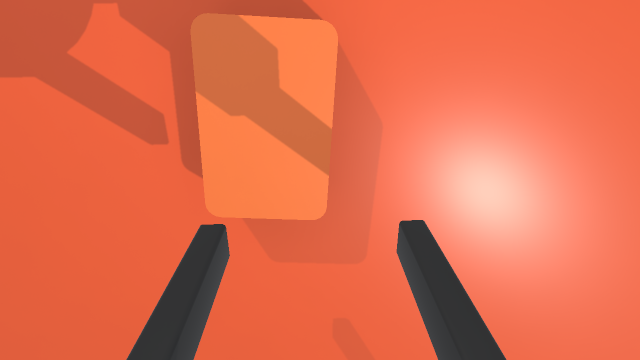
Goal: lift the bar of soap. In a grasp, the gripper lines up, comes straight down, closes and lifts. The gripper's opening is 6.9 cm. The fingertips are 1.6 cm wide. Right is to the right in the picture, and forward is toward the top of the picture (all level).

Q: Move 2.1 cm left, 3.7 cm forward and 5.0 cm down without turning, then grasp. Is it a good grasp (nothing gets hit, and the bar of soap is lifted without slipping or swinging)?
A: Yes.

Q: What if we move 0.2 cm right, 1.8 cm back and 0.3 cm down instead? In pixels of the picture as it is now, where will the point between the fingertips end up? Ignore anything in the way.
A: [317, 269]

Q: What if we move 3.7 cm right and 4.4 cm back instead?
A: [393, 318]
